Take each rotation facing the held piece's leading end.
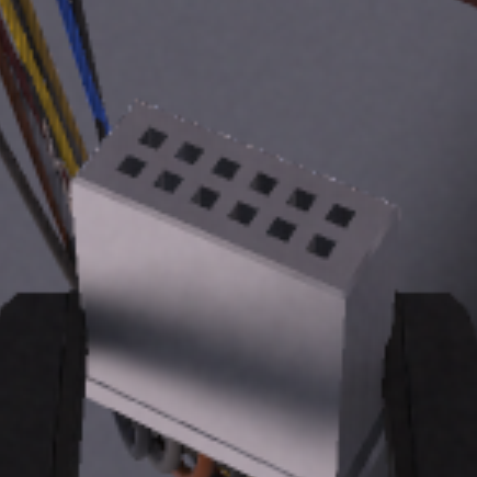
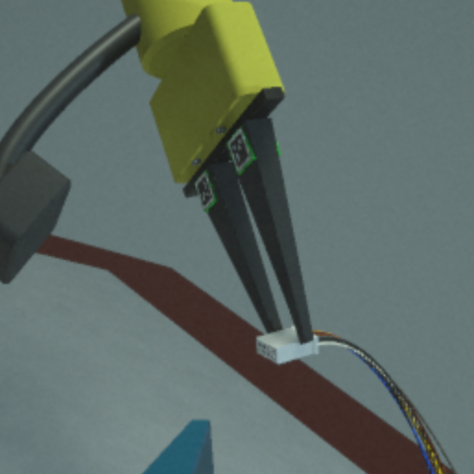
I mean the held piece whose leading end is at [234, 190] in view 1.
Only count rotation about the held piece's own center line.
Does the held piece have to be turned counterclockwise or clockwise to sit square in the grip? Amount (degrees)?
29 degrees counterclockwise
